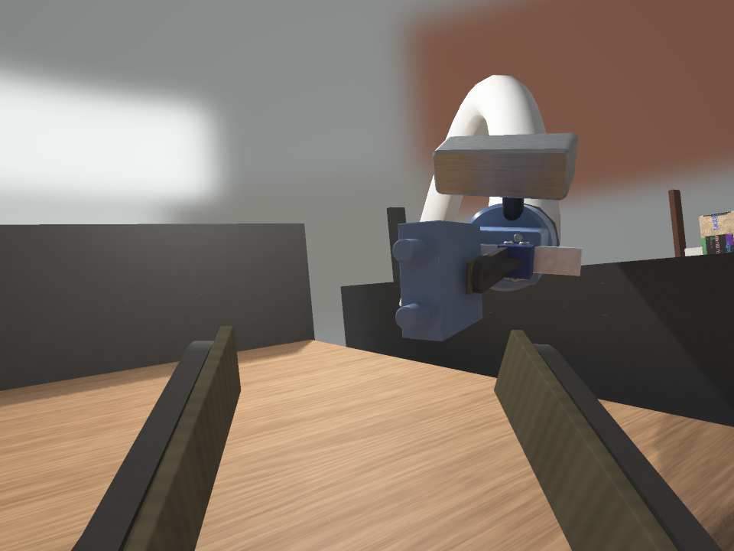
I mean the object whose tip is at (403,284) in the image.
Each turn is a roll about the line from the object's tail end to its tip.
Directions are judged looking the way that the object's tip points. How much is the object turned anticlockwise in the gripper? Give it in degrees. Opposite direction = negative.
-5.1
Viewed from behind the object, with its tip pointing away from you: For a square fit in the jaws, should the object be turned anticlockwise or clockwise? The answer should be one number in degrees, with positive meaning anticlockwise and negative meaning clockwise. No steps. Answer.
5.1
